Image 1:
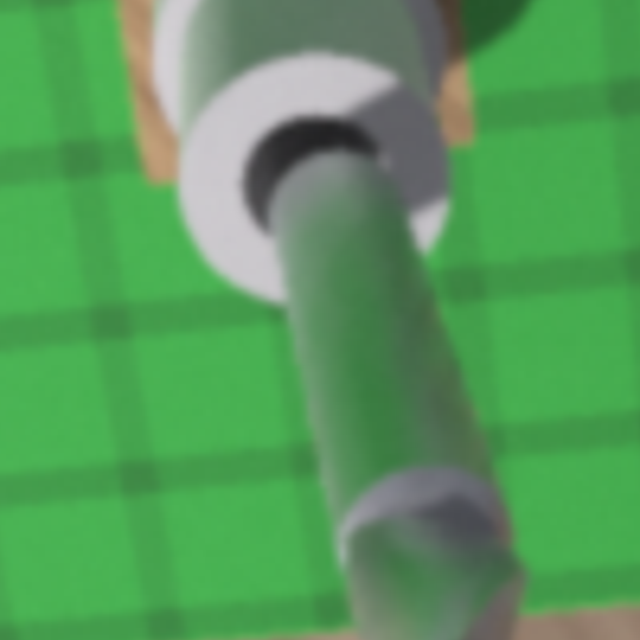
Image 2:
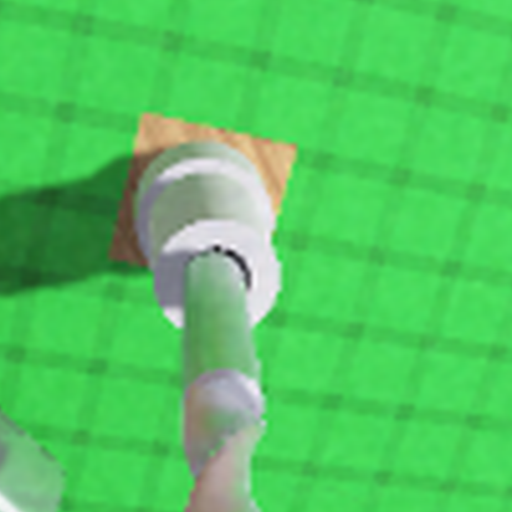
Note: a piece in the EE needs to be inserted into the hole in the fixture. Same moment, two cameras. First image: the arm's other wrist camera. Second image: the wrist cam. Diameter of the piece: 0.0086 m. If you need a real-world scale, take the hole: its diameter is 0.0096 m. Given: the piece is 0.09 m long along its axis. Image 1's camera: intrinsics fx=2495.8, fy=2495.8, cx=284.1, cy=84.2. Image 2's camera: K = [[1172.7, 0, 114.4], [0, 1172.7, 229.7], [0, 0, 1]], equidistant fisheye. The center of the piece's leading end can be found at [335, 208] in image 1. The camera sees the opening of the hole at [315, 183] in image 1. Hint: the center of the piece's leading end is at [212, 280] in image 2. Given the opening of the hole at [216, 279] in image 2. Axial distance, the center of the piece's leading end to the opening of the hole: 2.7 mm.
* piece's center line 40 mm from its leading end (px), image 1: [427, 547]
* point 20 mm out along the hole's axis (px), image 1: [333, 318]
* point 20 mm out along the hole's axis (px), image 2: [228, 339]
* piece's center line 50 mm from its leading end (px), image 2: [226, 453]
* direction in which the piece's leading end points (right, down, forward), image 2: [0.05, -0.29, 0.96]
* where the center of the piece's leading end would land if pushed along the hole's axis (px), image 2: [210, 273]
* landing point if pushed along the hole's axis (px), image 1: [333, 192]

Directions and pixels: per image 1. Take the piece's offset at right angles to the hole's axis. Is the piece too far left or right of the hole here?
right

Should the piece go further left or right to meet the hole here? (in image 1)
left

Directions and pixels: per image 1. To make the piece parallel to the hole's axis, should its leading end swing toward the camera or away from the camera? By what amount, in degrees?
away, 1°

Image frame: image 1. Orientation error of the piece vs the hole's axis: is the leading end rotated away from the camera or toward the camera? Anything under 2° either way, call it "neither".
neither

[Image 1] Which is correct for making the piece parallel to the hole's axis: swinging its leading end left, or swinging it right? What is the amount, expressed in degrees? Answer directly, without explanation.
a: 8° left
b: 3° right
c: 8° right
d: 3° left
b

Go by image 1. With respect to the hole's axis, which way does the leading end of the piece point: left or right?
left

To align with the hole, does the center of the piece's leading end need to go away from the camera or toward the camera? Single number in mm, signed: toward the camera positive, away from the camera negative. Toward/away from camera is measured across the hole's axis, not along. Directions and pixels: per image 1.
0.8

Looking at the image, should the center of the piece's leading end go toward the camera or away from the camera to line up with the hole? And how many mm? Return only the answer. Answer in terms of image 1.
toward, 0.8 mm

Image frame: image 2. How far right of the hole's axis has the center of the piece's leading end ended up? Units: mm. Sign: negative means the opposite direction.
-0.6
